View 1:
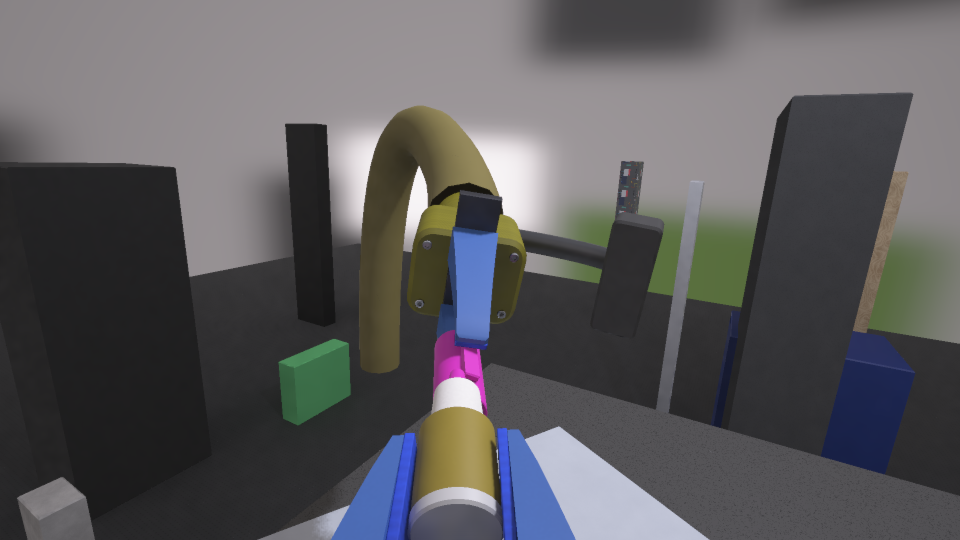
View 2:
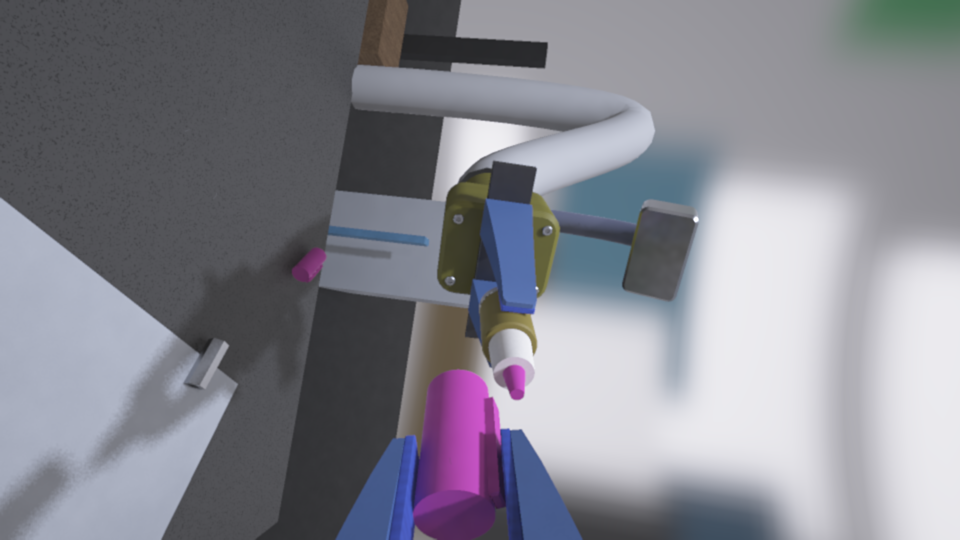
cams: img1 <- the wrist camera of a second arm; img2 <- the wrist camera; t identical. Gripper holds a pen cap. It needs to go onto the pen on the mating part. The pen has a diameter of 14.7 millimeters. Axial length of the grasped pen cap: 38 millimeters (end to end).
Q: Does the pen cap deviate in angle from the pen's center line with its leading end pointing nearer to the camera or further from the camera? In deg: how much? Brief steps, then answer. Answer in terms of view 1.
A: Leading end at x=460, y=415
30 mm back along its center line: x=457, y=360
If it were straight, that would be at x=459, y=359
The difference has a component of 0.4 px further from the camera
At about 2.12 px/mm, that's 0.4 / 2.12 = 0.2 mm
Its tail end leans asin(0.2 / 30) = 0° that way
Final answer: 0 degrees
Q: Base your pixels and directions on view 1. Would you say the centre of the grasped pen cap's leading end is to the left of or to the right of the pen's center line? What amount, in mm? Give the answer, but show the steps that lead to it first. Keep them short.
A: Leading end at x=460, y=415, pen at x=457, y=374
Gap along the axis ≈ 1.3 mm
Pushed straight on, it lands at x=460, y=418
Its miss has a component of 2.9 px to the right
Scale that way ≈ 3.18 px/mm
Offset = 2.9 / 3.18 = 0.9 mm
Final answer: 0.9 mm right
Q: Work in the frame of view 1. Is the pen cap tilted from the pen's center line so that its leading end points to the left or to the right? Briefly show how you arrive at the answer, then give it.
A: Leading end at x=460, y=415
30 mm back along its center line: x=457, y=360
If it were straight, that would be at x=459, y=359
The difference has a component of 2.4 px to the left
At about 2.59 px/mm, that's 2.4 / 2.59 = 0.9 mm
Its tail end leans asin(0.9 / 30) = 2° that way, so its leading end points to the right
Final answer: Right
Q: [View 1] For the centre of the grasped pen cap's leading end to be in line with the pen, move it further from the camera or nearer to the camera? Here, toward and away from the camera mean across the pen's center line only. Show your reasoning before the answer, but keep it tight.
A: View 1: leading end at x=460, y=415, pen at x=457, y=374
View 2: leading end at x=458, y=393, pen at x=517, y=394
Let g be the gap along the axis, d the offset away from view 1's camera, and s the offset to the right in view 1
s ≈ 0.9 mm
In view 1 it looks -13.1 mm out along the axis: 0.62 g - 0.79 d = -13.1
In view 2 it looks -17.0 mm across the axis (right is positive): -0.97 d + 0.23 s = -17.0
Solving: g = 1.5 mm, d = 17.7 mm
Final answer: Nearer
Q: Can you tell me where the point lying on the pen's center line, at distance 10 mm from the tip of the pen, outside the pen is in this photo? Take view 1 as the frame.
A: x=457, y=355
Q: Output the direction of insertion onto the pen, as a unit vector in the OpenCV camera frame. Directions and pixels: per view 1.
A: [0.04, 0.42, -0.90]
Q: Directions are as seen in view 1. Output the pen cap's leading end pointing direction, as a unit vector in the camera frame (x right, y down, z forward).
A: [0.07, 0.42, -0.91]
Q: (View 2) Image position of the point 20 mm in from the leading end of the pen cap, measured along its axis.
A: x=456, y=449
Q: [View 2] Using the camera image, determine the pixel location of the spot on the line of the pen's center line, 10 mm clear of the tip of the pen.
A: x=521, y=419
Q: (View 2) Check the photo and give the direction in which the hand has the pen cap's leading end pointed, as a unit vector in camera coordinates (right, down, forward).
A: [-0.02, -0.46, 0.89]
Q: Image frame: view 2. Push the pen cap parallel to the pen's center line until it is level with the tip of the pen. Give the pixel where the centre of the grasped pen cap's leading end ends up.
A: x=458, y=389
